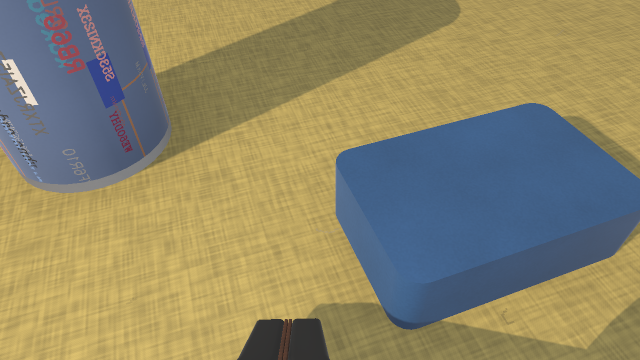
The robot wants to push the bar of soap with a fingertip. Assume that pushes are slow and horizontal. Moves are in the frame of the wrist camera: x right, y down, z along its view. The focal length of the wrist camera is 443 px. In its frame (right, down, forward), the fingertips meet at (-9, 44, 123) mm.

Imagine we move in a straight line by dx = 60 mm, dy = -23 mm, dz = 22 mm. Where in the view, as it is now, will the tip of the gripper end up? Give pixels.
(478, 244)

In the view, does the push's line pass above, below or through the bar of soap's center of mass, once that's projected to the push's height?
Below it

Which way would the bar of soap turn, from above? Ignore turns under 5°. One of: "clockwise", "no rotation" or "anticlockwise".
anticlockwise
